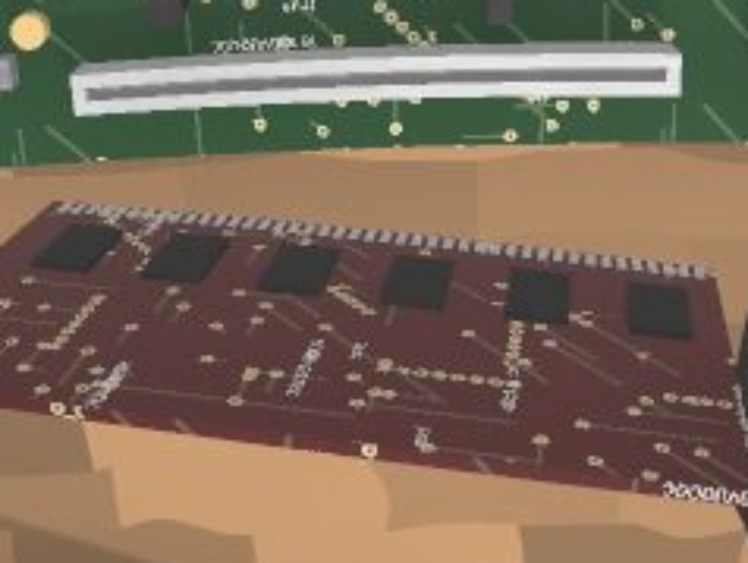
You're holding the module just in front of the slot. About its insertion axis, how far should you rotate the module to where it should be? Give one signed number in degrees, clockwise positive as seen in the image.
-4°
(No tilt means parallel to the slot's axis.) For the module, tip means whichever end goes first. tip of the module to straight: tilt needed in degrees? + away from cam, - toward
-2°
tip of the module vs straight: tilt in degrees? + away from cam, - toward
+2°
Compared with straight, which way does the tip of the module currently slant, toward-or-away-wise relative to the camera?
Away from the camera
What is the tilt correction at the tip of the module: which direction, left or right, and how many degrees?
Left, 9°
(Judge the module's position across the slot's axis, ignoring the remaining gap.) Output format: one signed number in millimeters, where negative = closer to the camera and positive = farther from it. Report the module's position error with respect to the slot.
11.9
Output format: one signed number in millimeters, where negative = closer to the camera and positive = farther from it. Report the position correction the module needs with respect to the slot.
-11.9
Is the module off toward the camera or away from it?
away
